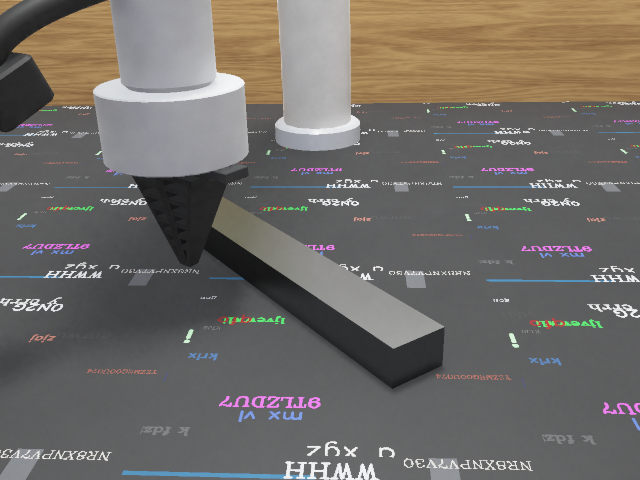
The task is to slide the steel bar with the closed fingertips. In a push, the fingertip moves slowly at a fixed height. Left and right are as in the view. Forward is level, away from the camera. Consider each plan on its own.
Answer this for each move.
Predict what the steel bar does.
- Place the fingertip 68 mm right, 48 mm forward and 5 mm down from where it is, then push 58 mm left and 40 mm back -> It slides, and turns counterclockwise by about 25° (seen from above).
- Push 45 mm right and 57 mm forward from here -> It slides, and turns clockwise by about 15° (seen from above).
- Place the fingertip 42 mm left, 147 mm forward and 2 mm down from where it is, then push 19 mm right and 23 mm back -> It slides along with almost no turn.
